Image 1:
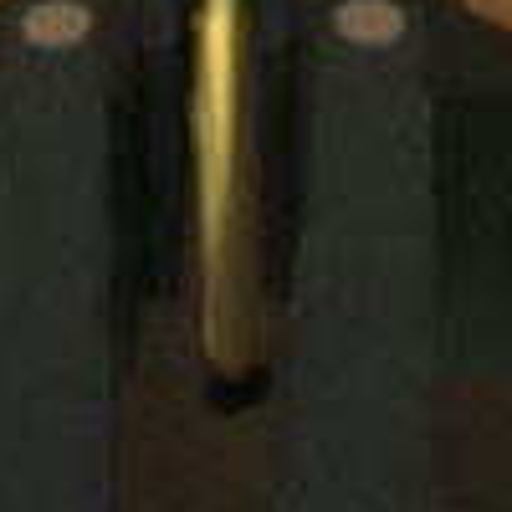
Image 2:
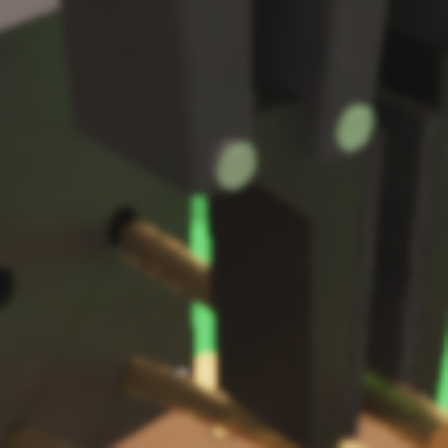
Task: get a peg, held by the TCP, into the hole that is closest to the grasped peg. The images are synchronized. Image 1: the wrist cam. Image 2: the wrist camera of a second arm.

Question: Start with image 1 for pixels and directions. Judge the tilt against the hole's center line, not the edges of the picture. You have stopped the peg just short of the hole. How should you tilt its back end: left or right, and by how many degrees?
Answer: Left, 14°
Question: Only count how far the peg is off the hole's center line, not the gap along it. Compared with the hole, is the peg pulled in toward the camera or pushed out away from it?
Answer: Pushed out
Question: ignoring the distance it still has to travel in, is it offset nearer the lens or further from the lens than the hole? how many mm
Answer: further from the lens, 1 mm
